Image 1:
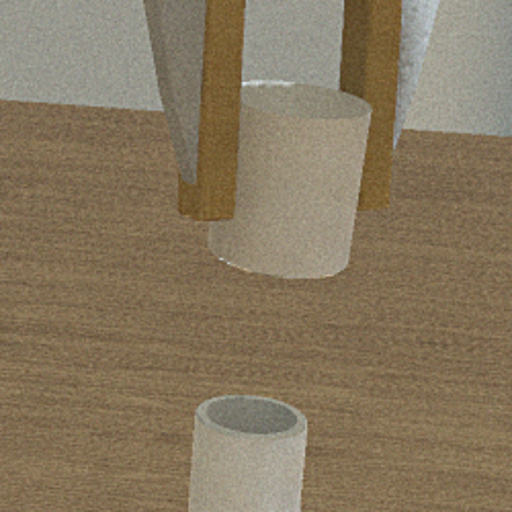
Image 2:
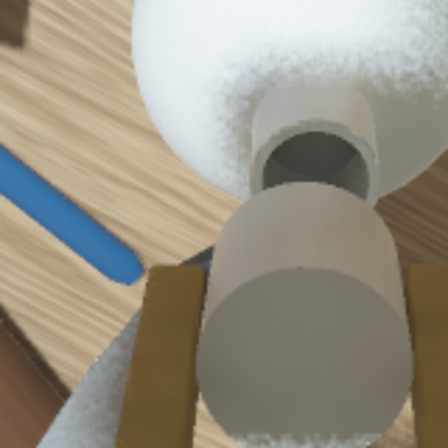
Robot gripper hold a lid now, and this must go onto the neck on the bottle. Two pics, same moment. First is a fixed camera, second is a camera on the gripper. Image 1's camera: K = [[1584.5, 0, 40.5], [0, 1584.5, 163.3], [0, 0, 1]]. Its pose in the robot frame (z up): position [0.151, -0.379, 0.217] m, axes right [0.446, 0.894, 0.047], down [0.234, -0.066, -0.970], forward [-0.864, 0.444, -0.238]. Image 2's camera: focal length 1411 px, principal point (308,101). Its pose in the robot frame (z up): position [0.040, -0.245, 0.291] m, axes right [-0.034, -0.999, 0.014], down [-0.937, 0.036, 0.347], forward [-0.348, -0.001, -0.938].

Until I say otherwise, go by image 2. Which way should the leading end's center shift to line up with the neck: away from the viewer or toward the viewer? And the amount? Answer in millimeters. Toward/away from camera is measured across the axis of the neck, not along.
away, 0.8 mm

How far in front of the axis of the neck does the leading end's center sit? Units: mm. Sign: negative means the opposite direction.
0.8

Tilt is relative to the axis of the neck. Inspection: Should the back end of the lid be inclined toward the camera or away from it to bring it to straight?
The back end should be inclined 4° away from the camera.

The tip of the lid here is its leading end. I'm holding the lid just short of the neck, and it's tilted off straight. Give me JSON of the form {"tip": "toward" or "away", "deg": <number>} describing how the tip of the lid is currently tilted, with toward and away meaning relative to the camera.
{"tip": "away", "deg": 4}

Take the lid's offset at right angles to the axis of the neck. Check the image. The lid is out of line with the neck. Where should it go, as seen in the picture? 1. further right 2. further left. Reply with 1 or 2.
1
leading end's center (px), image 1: (277,253)
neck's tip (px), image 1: (251,415)
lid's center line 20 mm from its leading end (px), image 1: (295,124)
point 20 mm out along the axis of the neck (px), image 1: (261,289)
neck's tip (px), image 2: (315,181)
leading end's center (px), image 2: (305,268)
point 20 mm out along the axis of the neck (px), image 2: (318,251)
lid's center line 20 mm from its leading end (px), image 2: (304,349)
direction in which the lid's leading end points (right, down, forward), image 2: [0.00, -0.28, 0.96]
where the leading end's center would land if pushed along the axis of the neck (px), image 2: (302,176)
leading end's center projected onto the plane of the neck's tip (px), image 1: (263,415)

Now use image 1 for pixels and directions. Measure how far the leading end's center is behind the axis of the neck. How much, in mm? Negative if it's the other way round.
0.3

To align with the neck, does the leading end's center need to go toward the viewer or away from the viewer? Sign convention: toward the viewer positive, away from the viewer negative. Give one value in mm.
0.3
